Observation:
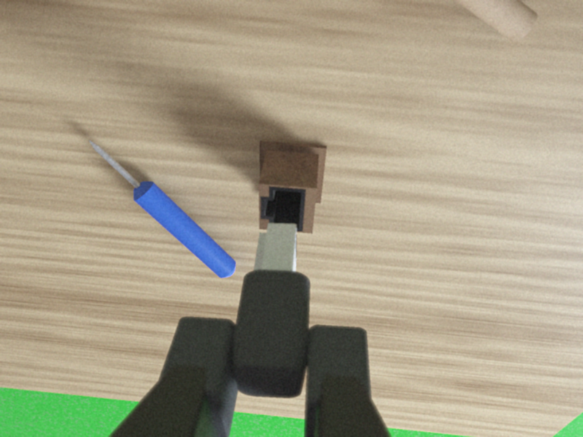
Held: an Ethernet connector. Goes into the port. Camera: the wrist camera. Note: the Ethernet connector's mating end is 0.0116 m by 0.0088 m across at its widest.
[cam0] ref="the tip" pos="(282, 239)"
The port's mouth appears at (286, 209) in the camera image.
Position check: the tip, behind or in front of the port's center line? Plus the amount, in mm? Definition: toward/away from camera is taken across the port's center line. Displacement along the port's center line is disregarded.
Behind, 1.9 mm

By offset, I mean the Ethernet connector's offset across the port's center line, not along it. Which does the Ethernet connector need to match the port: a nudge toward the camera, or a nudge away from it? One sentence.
It needs a nudge toward the camera.

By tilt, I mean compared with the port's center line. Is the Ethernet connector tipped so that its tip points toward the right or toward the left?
Its tip points toward the left.

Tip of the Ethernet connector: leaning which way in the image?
Left

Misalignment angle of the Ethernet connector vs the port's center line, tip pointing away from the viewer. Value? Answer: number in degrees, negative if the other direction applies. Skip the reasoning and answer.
-4.8

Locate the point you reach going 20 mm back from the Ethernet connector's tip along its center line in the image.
(275, 311)

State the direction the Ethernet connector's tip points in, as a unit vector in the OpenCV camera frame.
[0.05, -0.72, 0.69]

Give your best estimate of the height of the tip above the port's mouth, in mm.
9.2 mm

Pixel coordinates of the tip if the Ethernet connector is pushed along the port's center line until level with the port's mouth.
(286, 215)

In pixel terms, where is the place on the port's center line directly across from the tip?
(283, 233)

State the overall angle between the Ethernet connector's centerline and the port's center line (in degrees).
5.1°
